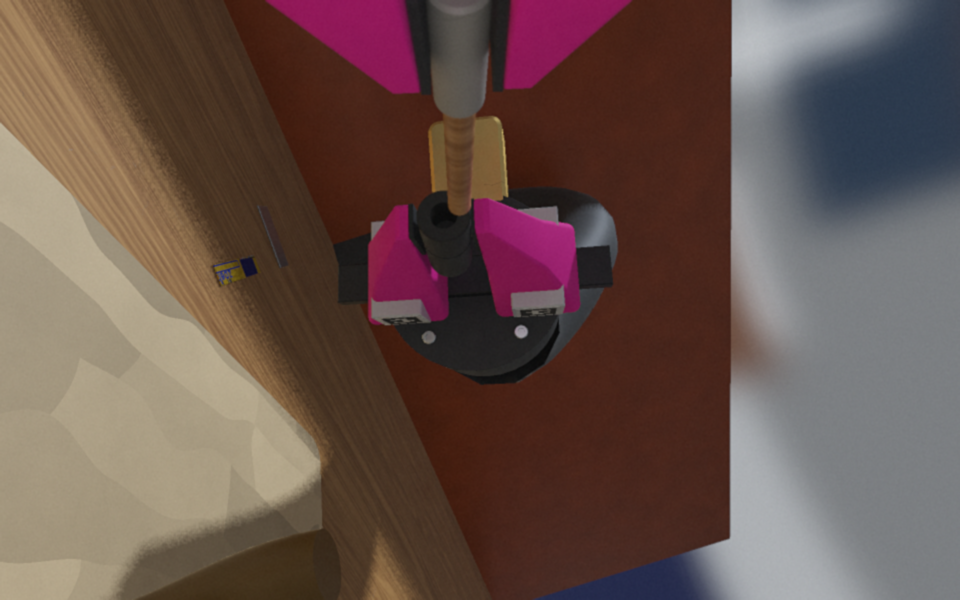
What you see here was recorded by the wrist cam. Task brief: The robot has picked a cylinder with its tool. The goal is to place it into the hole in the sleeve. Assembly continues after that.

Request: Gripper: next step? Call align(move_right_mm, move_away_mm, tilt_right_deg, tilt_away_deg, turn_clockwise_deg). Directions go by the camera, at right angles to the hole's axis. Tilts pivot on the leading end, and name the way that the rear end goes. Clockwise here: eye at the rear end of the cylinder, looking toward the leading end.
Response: align(-4.1, 0.0, -2, 0, 0)
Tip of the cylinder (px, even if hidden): [459, 205]
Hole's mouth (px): [443, 215]
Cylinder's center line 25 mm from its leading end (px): [459, 155]
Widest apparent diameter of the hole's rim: 28 px
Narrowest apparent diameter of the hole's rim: 26 px
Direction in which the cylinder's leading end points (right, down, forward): [-0.02, 0.20, 0.98]
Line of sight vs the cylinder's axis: 22 deg
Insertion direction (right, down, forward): [0.00, 0.20, 0.98]
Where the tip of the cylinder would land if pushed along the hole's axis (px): [460, 213]
